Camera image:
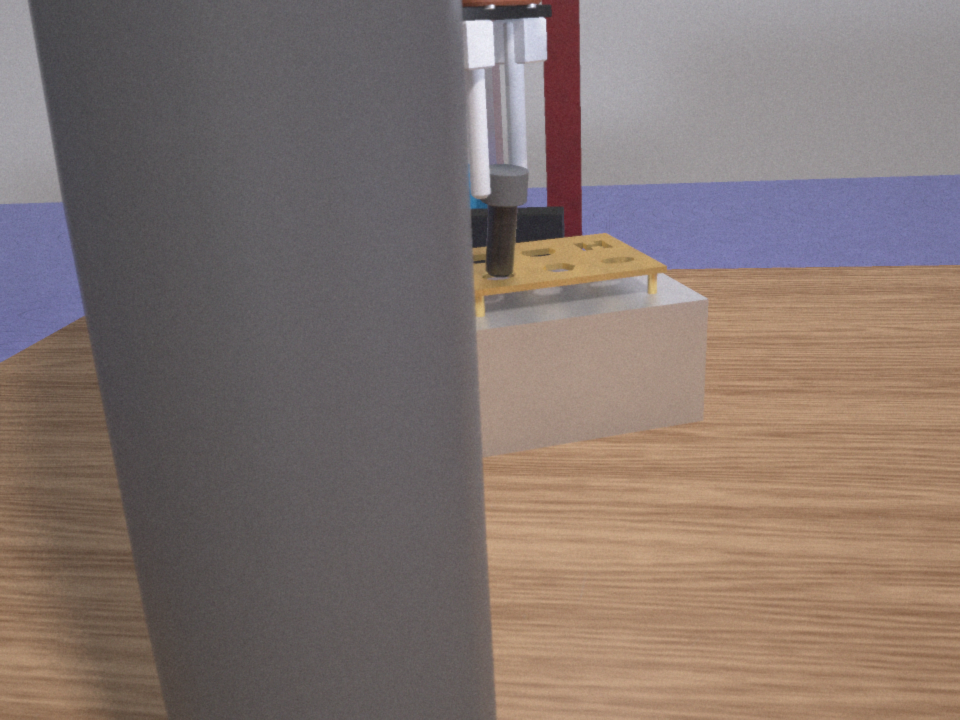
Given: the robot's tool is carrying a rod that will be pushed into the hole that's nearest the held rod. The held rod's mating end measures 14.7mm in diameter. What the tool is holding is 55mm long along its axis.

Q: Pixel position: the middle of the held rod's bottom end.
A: (499, 274)
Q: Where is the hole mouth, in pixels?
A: (498, 274)
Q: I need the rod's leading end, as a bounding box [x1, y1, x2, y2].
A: [488, 270, 509, 277]
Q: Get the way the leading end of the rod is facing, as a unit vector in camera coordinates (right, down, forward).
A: [-0.04, 0.90, 0.42]
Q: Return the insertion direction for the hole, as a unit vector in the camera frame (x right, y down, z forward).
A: [0.06, 0.93, 0.35]
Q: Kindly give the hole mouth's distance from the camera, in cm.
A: 43.9 cm
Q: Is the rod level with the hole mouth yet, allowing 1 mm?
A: Yes
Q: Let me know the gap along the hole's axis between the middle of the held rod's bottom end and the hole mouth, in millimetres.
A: 0.8 mm
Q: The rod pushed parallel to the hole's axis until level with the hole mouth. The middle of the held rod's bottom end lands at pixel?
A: (499, 275)
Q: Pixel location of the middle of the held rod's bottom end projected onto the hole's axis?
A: (498, 273)
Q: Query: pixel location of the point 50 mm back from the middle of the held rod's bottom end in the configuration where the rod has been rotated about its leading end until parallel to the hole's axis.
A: (494, 177)
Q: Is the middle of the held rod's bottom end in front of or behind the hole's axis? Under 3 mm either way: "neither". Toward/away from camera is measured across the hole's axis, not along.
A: neither
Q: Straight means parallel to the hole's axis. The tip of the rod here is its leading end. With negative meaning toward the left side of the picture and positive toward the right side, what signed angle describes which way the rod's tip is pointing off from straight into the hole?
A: -5.6°
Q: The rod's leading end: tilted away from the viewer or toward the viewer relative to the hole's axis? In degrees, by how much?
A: Away, 4.4°
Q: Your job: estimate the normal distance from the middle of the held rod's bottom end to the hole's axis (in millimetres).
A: 1.6 mm
